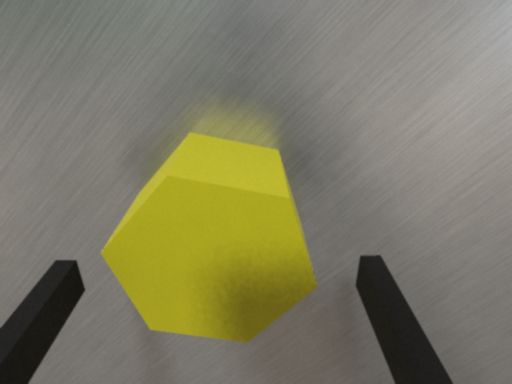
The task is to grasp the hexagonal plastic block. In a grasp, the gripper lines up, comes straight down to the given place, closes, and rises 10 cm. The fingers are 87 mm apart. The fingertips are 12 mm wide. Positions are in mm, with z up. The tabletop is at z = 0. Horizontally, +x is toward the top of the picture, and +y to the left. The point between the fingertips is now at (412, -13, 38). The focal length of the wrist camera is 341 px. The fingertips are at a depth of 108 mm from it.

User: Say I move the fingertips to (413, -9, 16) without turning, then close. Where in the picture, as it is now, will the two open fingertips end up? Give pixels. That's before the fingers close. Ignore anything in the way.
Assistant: (96, 232) and (329, 229)

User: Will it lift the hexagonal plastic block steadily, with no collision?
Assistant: Yes

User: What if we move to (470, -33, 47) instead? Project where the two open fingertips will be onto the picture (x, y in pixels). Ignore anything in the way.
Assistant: (99, 89) and (492, 86)
